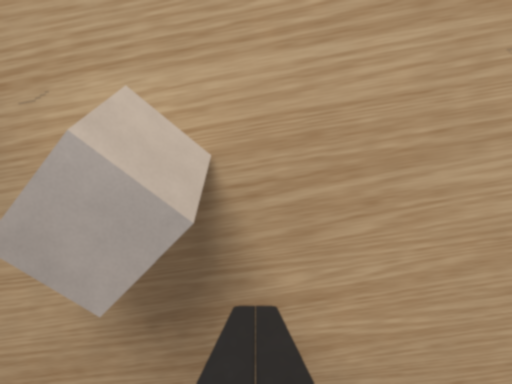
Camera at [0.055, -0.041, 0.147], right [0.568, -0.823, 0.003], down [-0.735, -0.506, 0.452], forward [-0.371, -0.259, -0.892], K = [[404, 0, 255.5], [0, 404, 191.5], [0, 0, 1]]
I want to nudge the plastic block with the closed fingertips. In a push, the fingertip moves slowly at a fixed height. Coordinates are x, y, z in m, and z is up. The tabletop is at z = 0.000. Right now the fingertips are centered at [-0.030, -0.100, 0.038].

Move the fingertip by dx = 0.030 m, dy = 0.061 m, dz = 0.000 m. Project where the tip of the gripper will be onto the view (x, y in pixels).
[138, 154]

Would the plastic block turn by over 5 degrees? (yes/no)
yes
